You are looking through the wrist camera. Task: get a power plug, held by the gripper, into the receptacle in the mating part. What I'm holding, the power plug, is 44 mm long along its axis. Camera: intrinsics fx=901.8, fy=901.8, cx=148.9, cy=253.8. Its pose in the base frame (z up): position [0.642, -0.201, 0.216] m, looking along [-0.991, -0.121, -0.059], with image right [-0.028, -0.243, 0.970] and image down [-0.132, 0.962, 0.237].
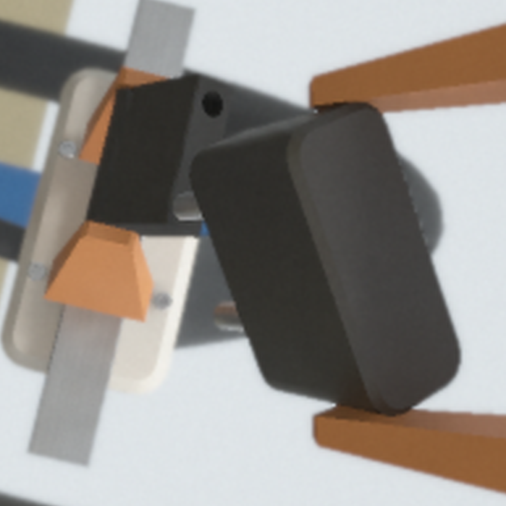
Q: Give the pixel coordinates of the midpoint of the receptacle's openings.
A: (200, 155)

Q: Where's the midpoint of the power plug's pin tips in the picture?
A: (203, 262)

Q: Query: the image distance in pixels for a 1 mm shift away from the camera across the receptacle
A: 4.4

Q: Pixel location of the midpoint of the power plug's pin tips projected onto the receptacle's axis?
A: (236, 152)

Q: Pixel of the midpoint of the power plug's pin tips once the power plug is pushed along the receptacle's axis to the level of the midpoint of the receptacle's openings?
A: (169, 259)

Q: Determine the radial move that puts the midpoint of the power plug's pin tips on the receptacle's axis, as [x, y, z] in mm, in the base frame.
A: [-1.2, -19.1, 0.9]

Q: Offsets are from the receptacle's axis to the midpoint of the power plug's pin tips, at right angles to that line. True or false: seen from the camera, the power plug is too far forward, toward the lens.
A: True

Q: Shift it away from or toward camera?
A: Away

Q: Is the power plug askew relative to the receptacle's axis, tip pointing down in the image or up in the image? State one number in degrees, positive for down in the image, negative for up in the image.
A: 3

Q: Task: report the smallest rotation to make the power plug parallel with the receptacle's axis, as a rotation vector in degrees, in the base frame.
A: [0, -12, -1]

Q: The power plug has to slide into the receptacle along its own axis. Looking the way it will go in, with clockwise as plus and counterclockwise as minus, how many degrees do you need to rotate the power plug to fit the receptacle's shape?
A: +38°

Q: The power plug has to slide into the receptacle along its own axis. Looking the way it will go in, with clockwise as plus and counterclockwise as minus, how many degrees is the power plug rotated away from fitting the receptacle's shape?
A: -38°

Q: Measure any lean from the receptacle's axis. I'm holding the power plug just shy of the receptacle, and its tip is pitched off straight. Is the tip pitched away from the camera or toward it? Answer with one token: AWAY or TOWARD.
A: AWAY

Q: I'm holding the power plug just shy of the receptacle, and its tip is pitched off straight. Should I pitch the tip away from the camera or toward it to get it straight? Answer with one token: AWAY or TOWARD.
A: TOWARD

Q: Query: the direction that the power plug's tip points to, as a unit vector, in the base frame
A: [-0.89, 0.01, -0.46]

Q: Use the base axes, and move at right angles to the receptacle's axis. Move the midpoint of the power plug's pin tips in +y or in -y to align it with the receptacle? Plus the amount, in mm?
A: 19.1 mm -y

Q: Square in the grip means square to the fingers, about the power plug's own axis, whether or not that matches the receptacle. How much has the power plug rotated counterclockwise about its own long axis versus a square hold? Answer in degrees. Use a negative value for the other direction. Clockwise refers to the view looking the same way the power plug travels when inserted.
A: 22
